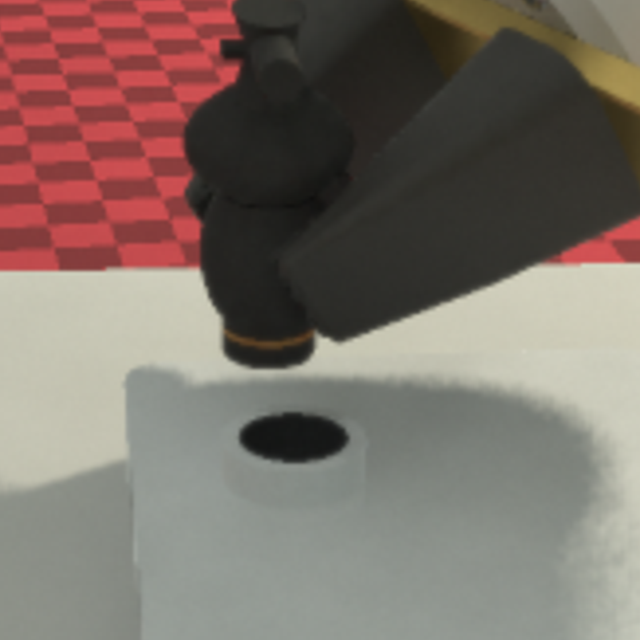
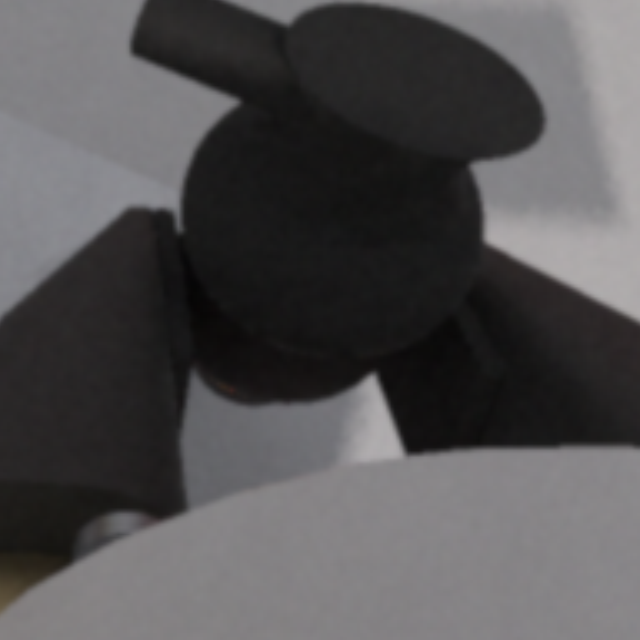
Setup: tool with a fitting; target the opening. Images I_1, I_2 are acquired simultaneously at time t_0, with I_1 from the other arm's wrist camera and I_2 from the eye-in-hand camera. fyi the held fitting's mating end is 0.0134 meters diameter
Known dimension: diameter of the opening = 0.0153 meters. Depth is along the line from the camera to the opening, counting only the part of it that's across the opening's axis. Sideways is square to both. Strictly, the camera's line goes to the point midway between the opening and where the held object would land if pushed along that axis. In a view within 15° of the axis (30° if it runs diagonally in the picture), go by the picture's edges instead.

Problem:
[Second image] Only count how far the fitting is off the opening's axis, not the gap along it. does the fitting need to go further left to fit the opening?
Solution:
yes
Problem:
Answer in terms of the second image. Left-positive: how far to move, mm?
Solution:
16 mm
